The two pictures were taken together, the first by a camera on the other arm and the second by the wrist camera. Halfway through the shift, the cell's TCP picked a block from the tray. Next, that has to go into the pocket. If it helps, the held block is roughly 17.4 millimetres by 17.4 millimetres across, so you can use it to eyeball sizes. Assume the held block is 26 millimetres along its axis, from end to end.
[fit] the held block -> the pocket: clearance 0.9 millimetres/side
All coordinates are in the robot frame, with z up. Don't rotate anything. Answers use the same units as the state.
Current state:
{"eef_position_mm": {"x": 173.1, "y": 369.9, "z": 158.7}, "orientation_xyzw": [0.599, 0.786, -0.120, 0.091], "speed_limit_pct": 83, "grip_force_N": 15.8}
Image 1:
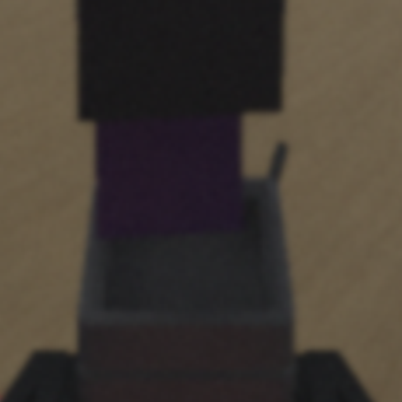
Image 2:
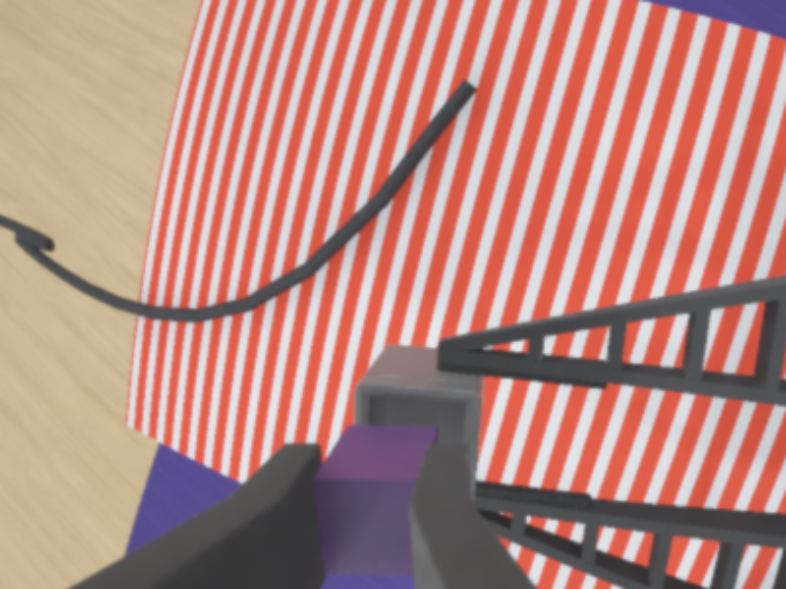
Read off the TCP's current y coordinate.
369.9
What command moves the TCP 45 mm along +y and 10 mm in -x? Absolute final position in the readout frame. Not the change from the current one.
{"x": 163.1, "y": 414.9, "z": 158.7}
